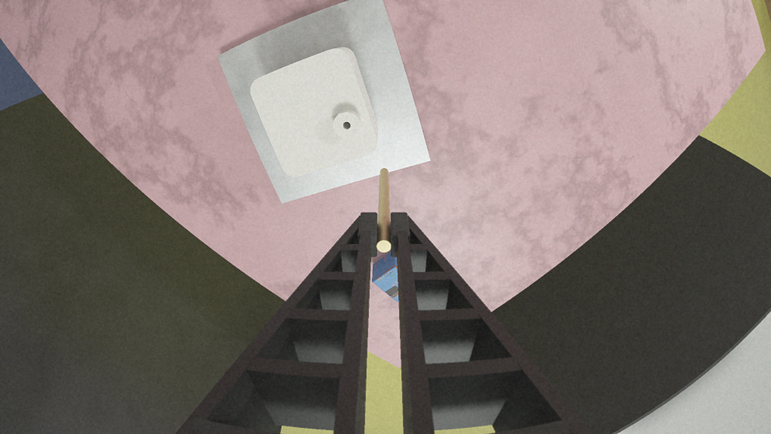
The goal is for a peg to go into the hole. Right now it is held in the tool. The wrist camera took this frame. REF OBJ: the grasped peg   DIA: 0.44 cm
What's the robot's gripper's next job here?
Tilt the peg's back end 2.9° away from the viewer, pivoting on its tip. Move the peg 25 mm to the left and 9 mm toward the viewer. Then slide it straight in.

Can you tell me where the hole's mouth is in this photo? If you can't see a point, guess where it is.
(346, 125)

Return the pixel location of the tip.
(384, 172)

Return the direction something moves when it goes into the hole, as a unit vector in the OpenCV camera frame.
[0.00, -0.49, 0.87]

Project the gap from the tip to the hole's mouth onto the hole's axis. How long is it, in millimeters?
40 mm

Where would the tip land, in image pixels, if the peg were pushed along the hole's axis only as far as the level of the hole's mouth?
(384, 146)
